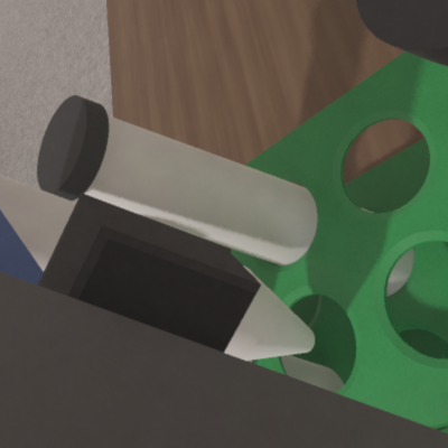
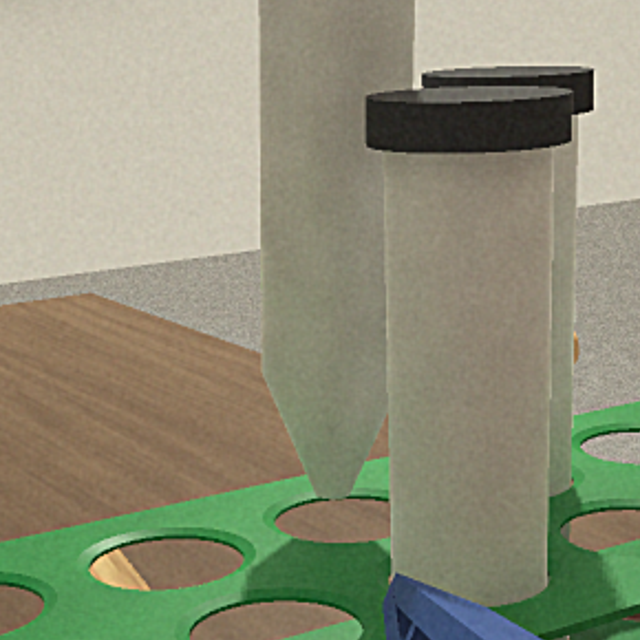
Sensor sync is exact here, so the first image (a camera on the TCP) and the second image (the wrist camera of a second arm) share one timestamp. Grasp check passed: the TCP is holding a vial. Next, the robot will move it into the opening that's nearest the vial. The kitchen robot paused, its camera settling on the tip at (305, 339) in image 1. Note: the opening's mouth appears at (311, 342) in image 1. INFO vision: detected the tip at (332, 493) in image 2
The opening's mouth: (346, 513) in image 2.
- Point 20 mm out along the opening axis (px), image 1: (244, 320)
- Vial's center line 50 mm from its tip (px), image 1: (128, 274)
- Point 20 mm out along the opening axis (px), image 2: (343, 402)
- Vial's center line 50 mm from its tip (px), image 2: (335, 202)
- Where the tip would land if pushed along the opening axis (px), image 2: (333, 515)
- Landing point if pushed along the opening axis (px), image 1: (318, 344)
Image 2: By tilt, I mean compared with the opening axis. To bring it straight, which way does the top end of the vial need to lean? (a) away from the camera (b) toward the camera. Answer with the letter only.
a
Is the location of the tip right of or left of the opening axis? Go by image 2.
Left
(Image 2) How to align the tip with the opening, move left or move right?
Right
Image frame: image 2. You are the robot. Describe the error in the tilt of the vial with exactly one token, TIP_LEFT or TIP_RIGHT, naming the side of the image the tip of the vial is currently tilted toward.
TIP_LEFT
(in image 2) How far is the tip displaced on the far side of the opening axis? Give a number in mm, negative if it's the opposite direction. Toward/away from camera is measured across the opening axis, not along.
-0.4
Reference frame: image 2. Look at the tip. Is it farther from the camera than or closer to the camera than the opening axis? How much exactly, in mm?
Closer, 0.4 mm
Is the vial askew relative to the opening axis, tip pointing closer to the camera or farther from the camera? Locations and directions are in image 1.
Closer
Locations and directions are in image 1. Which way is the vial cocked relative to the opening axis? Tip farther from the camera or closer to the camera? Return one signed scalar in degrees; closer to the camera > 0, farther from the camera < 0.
2
